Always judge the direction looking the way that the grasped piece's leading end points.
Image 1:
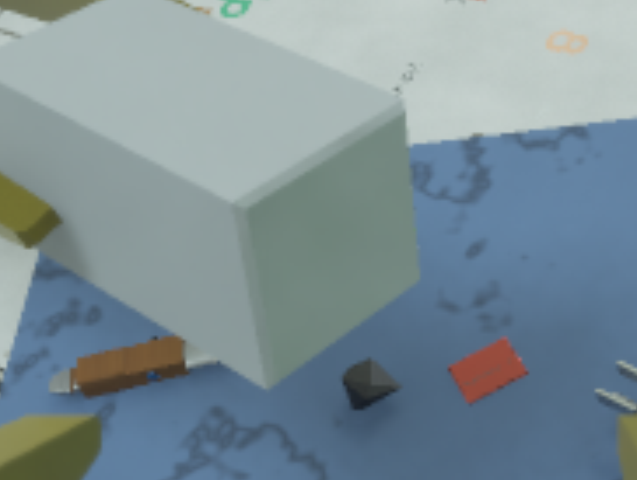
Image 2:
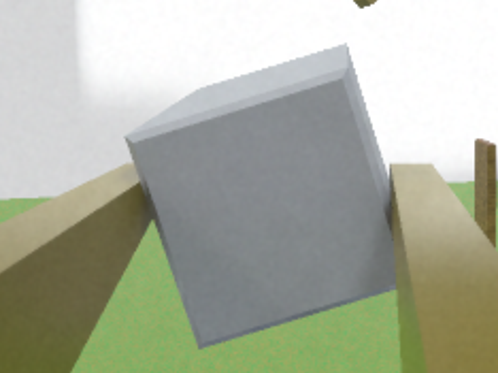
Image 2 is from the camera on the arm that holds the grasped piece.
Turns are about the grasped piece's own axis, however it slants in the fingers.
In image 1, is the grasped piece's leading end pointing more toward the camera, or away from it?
Toward

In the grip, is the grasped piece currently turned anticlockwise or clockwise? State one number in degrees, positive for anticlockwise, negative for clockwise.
+17

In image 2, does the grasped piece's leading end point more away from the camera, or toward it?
Away
